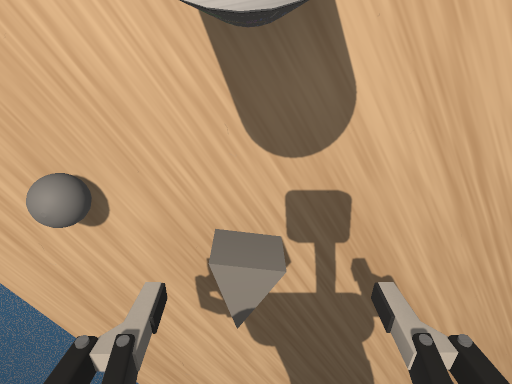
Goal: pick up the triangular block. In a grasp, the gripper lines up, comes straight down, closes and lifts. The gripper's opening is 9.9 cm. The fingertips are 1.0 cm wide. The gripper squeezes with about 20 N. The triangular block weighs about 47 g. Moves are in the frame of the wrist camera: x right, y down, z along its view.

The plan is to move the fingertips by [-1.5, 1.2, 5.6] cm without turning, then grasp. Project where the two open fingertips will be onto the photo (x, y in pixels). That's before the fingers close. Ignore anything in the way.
[169, 280] and [318, 280]

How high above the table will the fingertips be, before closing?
3.1 cm

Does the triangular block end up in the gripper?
Yes.
